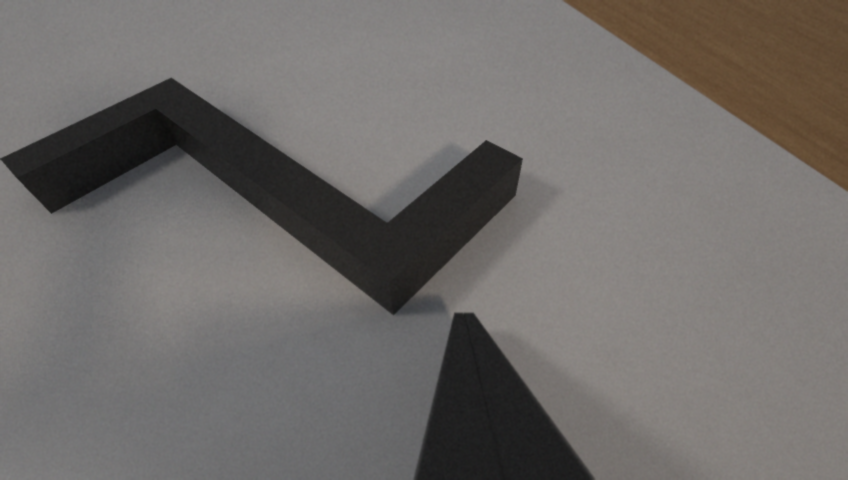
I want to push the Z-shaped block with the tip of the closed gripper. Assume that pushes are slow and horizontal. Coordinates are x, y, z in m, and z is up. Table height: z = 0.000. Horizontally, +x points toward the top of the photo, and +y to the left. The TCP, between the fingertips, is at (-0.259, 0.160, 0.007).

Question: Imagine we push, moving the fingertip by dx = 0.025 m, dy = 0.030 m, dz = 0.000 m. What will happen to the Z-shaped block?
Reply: It slides along with almost no turn.
